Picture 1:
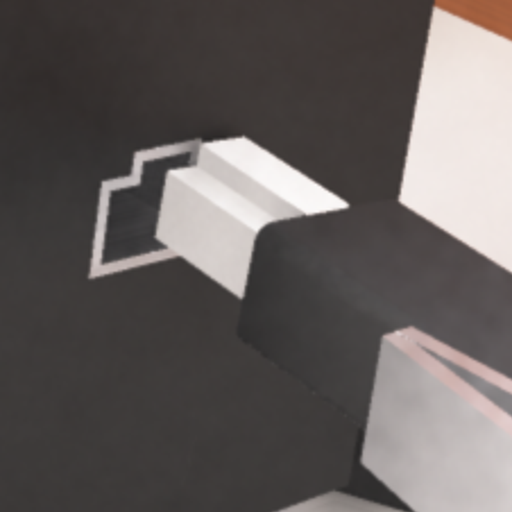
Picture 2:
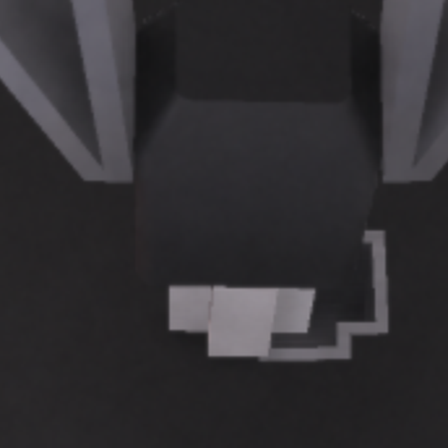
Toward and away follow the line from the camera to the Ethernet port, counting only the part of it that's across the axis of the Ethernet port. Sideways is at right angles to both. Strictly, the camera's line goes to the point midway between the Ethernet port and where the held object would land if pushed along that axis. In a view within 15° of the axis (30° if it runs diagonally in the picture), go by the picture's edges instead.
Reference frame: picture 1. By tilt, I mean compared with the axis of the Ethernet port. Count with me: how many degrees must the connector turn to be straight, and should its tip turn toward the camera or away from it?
1.5 degrees, toward the camera.
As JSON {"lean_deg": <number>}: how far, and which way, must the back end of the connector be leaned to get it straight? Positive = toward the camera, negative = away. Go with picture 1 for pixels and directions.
{"lean_deg": -1.5}
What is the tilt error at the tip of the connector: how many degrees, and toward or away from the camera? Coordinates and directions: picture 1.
1.5° away from the camera
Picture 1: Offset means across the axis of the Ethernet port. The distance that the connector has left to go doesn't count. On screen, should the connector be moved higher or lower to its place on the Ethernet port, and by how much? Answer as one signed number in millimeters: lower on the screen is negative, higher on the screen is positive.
-4 mm
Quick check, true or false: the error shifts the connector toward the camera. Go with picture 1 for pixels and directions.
False
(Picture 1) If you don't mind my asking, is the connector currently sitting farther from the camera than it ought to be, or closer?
farther
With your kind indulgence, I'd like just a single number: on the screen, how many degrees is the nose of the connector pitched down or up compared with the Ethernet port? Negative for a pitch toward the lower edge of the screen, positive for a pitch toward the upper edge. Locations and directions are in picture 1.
+2.9°
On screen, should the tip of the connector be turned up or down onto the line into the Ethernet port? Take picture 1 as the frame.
down
